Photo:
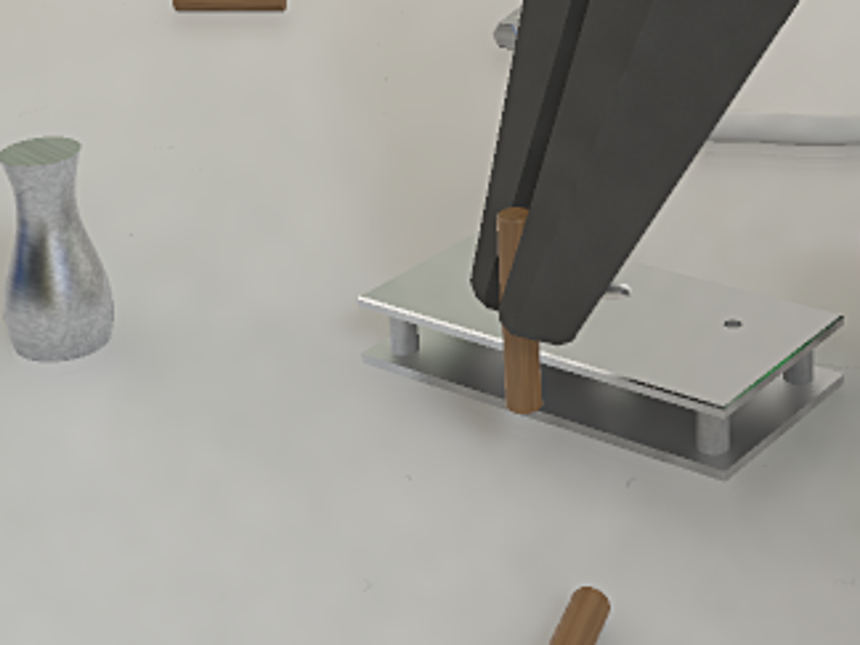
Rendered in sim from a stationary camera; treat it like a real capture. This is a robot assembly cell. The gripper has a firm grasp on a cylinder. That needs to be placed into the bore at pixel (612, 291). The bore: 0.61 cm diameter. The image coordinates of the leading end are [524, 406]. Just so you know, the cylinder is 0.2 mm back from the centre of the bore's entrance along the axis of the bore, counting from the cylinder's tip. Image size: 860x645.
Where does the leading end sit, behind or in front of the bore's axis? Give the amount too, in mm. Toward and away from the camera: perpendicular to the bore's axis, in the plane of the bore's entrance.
In front, 40.7 mm

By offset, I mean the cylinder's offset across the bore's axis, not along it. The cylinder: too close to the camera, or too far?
Too close

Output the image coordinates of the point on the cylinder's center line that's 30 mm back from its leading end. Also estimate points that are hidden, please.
[515, 225]

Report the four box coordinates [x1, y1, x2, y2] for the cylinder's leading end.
[505, 397, 542, 415]

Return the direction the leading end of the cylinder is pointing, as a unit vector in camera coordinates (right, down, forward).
[0.05, 0.95, 0.30]

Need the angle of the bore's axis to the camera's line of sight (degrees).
65°

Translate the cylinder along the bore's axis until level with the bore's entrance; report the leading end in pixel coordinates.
[524, 407]

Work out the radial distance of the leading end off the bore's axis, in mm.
43.4 mm
